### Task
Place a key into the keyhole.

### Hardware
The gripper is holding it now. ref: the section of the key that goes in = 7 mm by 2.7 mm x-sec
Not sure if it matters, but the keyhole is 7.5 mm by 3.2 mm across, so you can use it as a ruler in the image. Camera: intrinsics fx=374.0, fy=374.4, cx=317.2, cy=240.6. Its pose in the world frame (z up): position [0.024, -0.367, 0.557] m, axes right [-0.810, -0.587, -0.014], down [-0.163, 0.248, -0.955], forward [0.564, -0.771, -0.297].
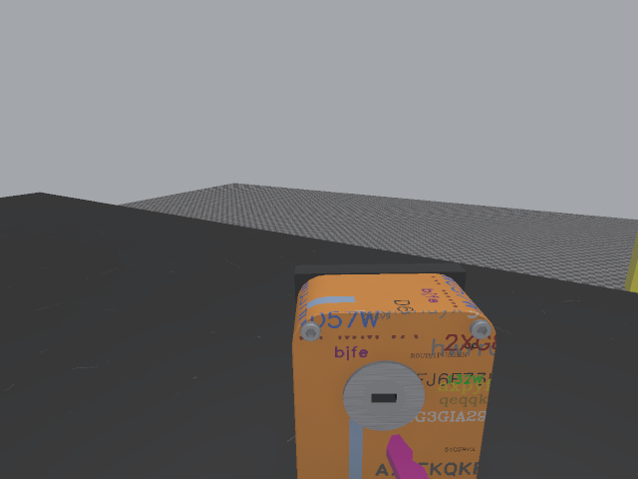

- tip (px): [394, 438]
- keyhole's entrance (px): [383, 398]
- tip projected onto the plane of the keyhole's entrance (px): [384, 396]
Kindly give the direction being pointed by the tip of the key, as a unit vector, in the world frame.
[0.73, -0.68, 0.03]
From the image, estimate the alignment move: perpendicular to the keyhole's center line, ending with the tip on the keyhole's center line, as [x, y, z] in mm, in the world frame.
[0.1, 0.1, -0.6]
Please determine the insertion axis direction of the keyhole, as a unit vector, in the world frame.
[0.59, -0.81, 0.00]
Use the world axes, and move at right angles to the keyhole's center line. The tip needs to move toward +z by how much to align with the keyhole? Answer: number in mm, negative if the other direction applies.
-1
